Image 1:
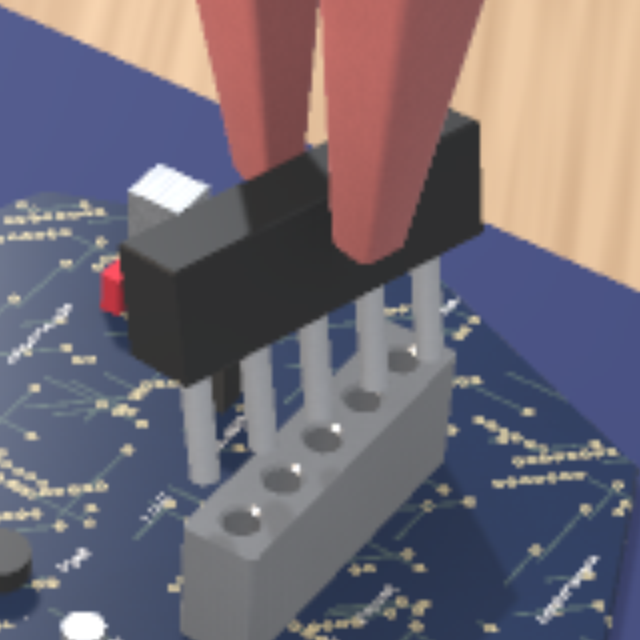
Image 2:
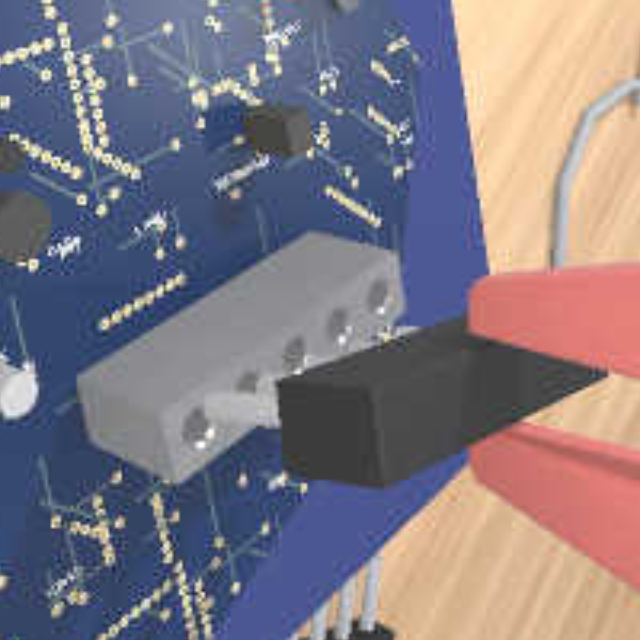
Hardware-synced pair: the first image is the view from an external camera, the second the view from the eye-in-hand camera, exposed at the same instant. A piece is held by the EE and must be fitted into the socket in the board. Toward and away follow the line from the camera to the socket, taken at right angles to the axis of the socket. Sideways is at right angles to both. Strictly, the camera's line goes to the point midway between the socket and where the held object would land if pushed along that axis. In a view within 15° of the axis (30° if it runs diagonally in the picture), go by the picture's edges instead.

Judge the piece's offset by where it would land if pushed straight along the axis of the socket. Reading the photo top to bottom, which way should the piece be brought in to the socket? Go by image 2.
Toward the top

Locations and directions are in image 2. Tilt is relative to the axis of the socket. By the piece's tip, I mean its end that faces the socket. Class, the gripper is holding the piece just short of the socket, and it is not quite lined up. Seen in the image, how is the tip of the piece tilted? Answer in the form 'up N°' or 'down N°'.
down 10°
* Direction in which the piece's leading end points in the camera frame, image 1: [0.08, 0.73, 0.68]
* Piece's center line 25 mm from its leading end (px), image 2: (483, 380)
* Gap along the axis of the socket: 4 mm
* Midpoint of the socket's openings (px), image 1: (323, 437)
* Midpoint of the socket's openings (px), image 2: (296, 356)
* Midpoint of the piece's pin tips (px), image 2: (314, 369)
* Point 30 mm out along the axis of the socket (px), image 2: (498, 425)
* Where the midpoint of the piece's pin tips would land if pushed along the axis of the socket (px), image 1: (317, 442)
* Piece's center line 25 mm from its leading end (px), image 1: (303, 206)
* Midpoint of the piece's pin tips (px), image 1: (319, 414)
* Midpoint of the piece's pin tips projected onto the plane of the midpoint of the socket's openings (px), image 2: (290, 361)

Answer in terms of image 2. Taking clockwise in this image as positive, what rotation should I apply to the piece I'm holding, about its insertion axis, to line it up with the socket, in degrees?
-16°

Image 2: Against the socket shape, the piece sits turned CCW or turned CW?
CW

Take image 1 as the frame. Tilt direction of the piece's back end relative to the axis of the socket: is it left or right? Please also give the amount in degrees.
Left, 8°
